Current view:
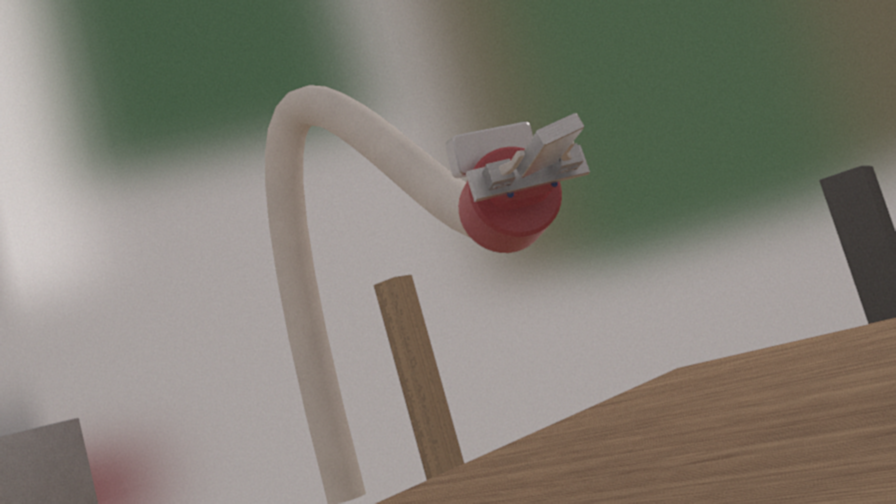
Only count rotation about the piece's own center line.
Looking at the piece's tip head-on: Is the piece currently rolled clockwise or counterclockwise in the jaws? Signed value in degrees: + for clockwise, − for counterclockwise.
-12
